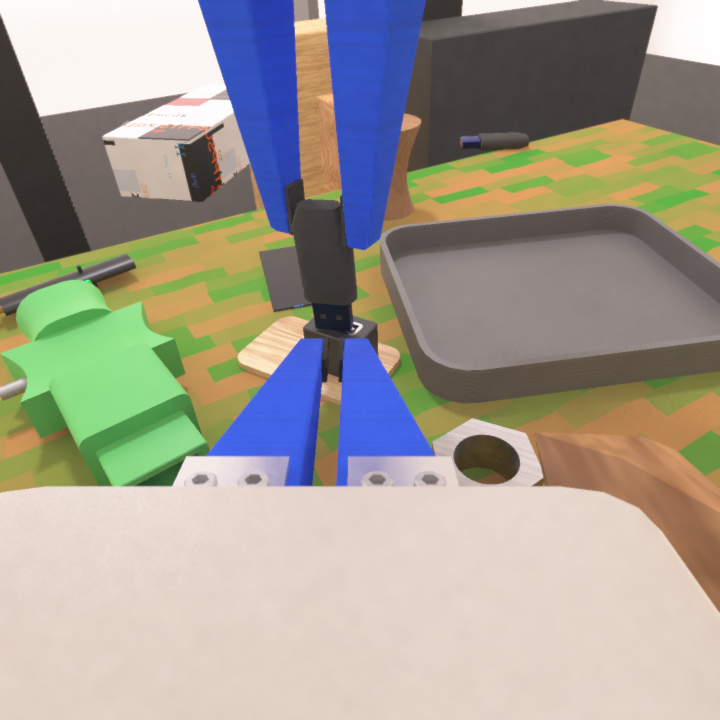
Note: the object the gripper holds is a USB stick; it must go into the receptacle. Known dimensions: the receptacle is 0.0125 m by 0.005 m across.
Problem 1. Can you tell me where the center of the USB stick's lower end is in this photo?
(334, 326)
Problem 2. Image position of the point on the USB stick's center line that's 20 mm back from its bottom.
(328, 276)
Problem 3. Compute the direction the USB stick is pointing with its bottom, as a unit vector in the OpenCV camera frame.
[0.07, 0.72, 0.69]
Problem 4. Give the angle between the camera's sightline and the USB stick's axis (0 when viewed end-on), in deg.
49.7
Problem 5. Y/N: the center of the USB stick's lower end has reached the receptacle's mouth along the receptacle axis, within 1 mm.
Yes
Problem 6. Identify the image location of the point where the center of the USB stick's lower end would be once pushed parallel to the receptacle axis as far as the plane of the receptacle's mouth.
(334, 327)
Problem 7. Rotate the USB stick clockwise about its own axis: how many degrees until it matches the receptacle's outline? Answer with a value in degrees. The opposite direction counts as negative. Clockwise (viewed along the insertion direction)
17.9
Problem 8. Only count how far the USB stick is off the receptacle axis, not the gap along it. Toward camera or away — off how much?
1.4 mm toward the camera.
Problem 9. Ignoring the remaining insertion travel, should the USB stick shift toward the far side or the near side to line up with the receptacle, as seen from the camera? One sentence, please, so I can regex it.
It should shift toward the far side.
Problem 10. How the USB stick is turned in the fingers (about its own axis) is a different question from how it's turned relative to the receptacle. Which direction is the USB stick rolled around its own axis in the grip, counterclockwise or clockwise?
Counterclockwise
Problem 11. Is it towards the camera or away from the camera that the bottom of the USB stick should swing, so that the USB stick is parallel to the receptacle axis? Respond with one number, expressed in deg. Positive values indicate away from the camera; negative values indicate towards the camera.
-5.4
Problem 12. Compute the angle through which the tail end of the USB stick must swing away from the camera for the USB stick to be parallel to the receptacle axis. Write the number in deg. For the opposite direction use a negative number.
5.4
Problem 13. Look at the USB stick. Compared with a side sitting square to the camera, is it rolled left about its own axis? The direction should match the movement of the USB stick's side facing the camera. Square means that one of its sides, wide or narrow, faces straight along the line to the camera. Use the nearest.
Yes
